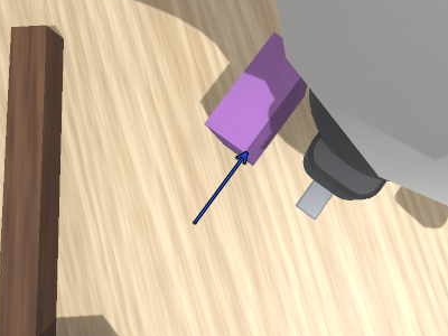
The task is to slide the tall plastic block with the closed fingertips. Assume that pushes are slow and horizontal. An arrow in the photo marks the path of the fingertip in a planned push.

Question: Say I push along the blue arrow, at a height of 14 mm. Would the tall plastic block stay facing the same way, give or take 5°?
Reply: Yes.
